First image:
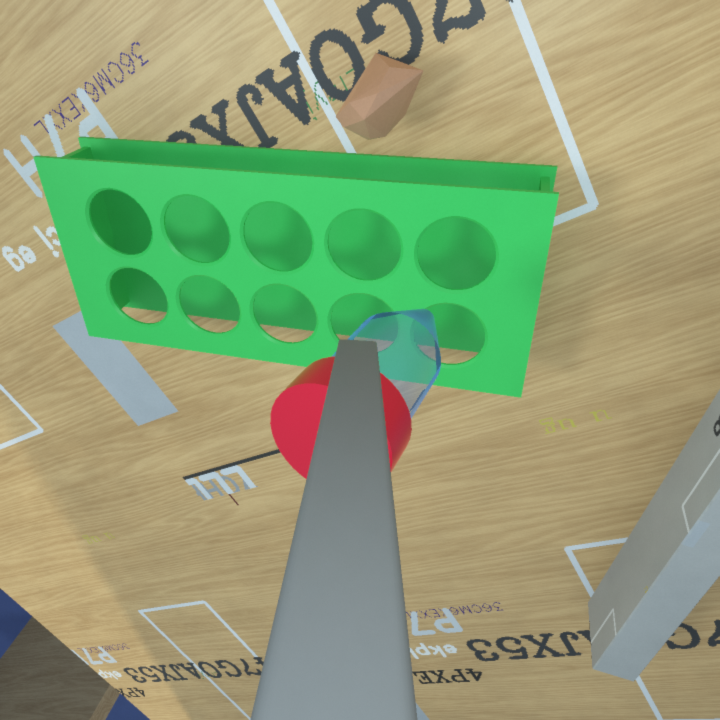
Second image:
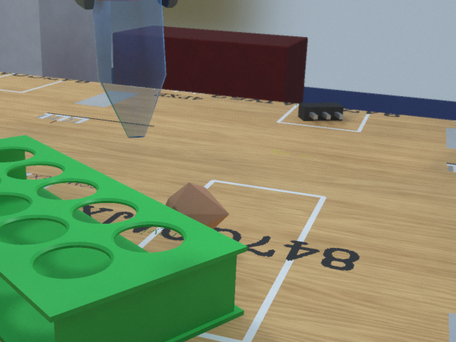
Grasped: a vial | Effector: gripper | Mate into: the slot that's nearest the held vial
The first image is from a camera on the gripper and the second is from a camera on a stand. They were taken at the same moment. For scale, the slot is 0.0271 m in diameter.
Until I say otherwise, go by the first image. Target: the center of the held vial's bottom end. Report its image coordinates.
(424, 318)
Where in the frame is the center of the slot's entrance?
(455, 256)
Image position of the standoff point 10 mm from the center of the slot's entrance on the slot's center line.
(452, 269)
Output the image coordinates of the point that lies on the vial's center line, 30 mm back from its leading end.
(386, 367)
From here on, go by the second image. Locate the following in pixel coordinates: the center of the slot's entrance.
(149, 236)
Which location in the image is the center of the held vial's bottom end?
(136, 137)
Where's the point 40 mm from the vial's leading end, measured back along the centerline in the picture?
(128, 27)
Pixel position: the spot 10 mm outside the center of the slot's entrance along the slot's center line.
(149, 212)
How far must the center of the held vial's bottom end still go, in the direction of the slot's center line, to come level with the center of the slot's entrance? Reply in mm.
39.3 mm
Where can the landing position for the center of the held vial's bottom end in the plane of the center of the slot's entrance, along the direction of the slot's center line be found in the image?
(137, 233)
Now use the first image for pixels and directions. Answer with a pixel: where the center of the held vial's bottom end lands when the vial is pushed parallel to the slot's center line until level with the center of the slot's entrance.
(442, 261)
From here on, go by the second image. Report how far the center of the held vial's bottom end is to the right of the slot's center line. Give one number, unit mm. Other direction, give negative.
-4.6
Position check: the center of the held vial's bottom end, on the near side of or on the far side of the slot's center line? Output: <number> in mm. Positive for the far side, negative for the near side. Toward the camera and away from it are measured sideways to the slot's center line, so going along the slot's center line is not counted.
2.3
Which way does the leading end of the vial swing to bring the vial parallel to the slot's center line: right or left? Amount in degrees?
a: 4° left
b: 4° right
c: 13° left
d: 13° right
a
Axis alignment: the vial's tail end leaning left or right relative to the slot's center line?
Left
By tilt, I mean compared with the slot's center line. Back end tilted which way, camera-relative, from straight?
Away from the camera.
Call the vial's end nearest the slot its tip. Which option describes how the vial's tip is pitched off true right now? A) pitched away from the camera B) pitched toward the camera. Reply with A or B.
B
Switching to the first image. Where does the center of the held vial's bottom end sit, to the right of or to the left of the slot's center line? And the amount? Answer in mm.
Left, 4.0 mm
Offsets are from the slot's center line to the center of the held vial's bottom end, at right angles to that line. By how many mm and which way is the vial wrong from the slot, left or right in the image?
4.0 mm left
